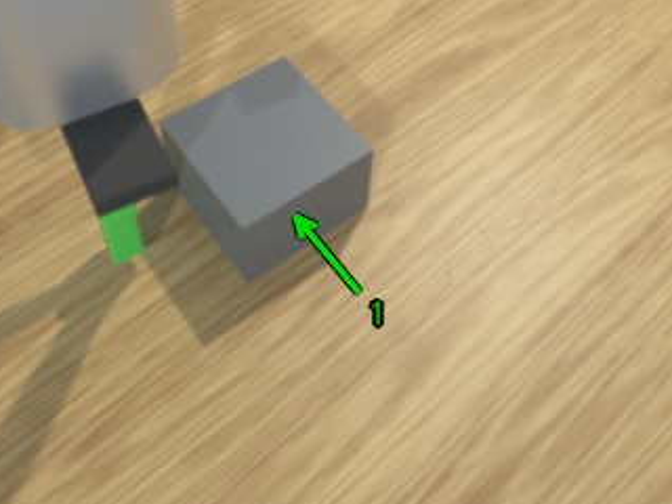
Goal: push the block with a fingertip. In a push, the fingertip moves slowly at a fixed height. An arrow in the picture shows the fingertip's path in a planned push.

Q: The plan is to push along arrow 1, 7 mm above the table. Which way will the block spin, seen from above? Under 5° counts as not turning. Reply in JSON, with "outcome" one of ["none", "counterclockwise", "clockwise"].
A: {"outcome": "none"}
